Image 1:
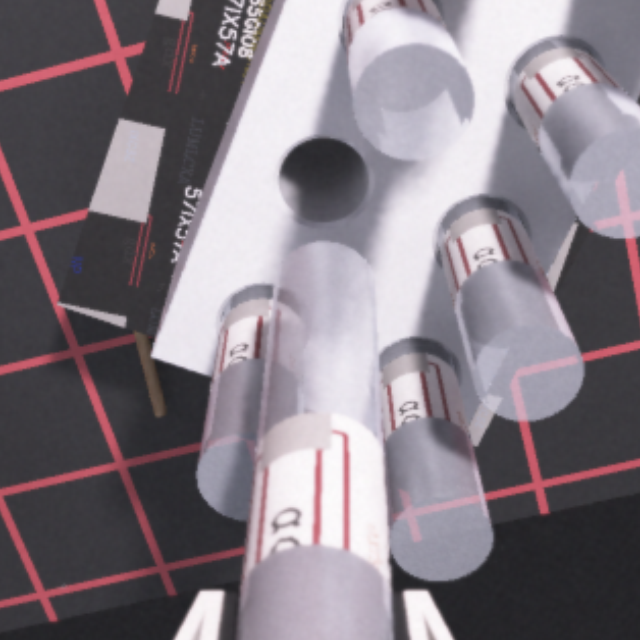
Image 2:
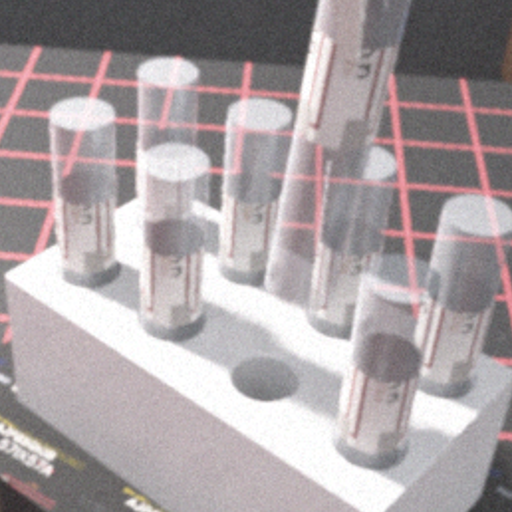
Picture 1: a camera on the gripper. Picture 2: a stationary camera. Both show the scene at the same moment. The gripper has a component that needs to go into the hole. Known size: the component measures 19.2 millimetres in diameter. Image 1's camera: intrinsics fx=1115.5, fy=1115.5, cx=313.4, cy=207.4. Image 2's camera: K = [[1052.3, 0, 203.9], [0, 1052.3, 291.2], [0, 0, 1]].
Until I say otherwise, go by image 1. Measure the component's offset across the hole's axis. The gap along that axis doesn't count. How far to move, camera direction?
7.2 mm toward the camera.
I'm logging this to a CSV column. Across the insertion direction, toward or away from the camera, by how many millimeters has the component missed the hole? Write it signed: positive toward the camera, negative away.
-7.2
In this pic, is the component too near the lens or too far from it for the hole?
Too far
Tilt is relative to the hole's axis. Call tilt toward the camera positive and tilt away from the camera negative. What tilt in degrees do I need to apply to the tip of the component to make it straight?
-5°
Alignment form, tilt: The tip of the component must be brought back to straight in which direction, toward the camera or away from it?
The tip must be brought back 5° away from the camera.
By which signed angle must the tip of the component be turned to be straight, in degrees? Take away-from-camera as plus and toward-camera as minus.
+5°
